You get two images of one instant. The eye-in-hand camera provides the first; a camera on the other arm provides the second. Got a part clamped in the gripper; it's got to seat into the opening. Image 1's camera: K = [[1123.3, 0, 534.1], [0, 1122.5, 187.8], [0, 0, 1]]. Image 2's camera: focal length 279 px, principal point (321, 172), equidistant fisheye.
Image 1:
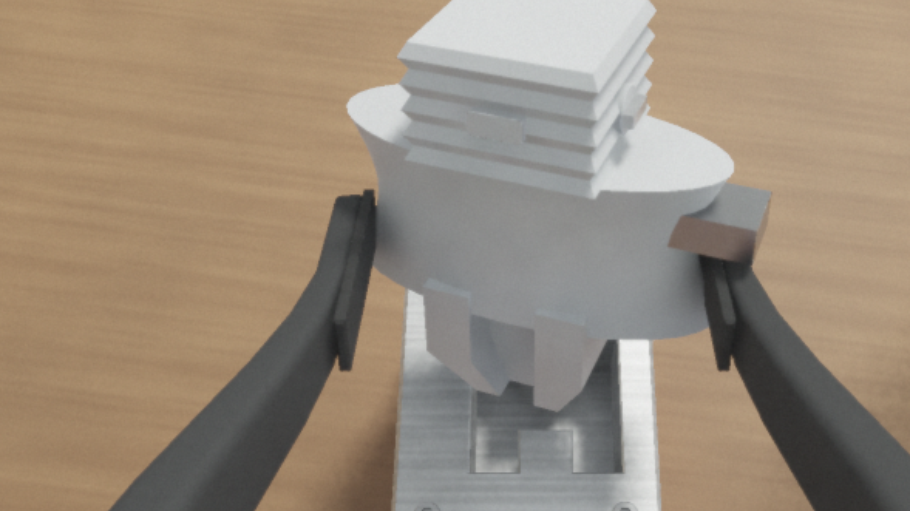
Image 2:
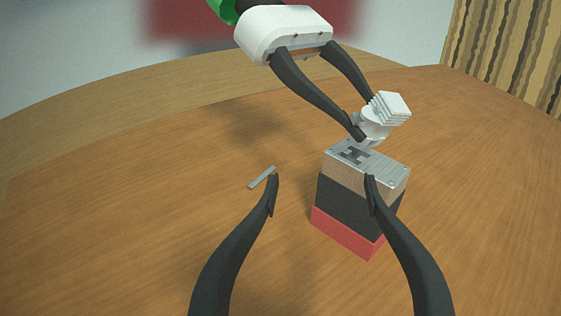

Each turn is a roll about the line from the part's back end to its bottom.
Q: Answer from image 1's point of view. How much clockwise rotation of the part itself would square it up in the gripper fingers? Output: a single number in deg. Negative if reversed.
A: -21

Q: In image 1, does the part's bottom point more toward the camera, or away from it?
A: Away

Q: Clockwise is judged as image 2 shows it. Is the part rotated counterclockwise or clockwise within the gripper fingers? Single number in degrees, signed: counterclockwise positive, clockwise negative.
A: -21

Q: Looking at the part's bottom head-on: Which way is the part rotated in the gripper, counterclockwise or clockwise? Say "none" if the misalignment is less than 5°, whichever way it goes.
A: Counterclockwise
